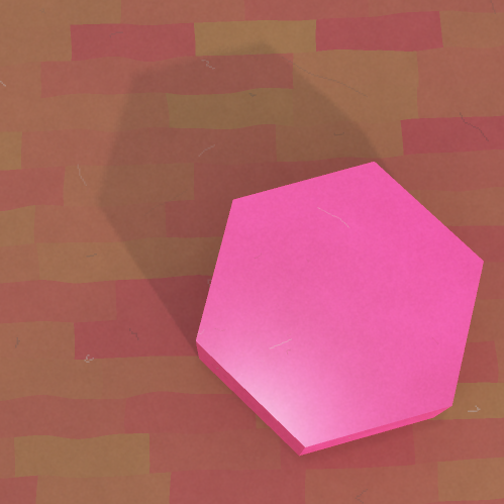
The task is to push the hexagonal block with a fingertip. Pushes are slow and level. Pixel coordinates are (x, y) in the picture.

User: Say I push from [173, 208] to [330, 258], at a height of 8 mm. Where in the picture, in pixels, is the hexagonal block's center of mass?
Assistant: [335, 311]

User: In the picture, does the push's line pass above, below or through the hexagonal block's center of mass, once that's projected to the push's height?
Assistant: Above it

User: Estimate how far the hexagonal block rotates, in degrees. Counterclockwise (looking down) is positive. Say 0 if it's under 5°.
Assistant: -28
